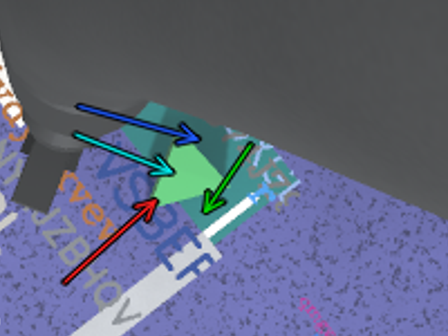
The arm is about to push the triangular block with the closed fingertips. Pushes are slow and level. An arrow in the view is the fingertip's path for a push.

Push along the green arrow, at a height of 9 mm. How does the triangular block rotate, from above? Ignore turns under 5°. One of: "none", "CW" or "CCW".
CW

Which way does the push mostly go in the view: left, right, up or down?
down

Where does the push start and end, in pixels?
From [250, 144] to [205, 211]
